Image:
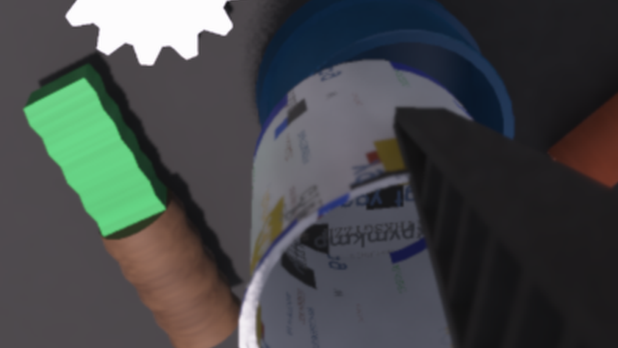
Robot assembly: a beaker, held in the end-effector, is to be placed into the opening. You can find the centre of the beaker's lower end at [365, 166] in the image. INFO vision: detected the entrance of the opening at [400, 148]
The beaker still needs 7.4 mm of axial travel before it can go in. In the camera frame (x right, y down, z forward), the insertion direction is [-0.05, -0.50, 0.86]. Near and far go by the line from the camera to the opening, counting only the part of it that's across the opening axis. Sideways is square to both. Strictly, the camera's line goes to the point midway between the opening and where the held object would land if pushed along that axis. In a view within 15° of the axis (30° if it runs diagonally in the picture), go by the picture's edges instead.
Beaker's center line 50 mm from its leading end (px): [412, 307]
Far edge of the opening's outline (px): [437, 229]
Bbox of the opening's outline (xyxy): [289, 42, 503, 241]
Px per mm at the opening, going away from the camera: 3.7
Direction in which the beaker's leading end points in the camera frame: [-0.01, -0.50, 0.86]
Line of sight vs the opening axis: 31.4°
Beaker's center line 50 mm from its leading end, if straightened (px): [425, 308]
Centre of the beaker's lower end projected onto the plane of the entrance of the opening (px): [358, 151]
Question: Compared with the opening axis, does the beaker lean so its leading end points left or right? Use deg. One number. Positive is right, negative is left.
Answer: 2.3
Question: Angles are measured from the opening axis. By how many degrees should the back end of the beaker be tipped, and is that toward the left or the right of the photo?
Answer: 2.3°, toward the right.
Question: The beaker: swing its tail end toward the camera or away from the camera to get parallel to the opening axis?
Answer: Away
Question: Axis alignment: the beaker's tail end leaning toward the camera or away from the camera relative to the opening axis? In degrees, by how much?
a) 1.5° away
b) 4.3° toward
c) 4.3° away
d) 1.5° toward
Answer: d
